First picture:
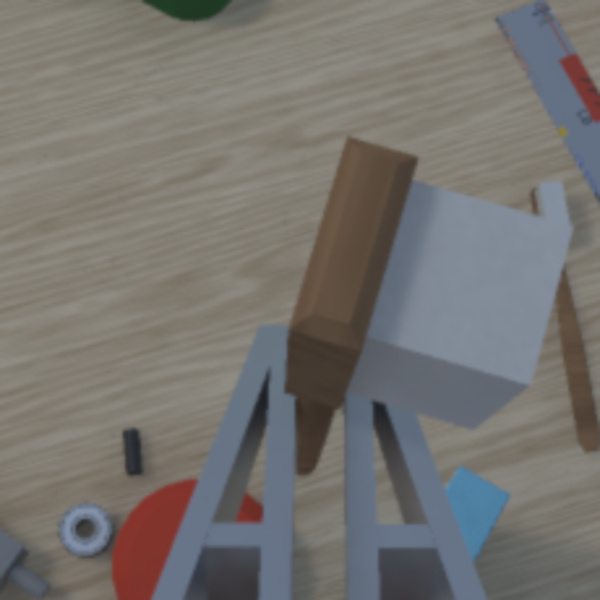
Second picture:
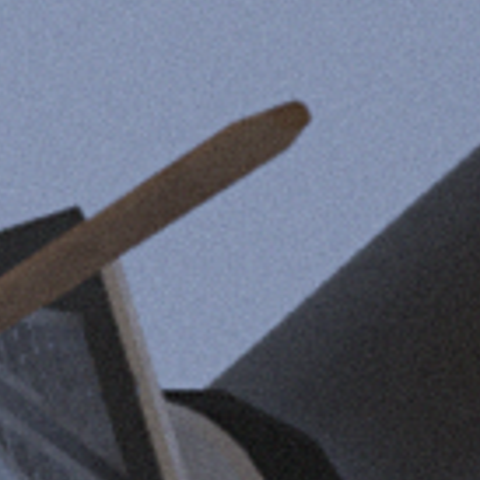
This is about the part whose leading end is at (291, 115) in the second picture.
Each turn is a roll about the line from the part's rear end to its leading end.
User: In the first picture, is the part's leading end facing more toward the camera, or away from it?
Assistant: away

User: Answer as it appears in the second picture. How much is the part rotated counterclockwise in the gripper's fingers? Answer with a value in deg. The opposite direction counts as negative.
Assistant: 16

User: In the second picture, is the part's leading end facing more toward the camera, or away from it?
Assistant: toward
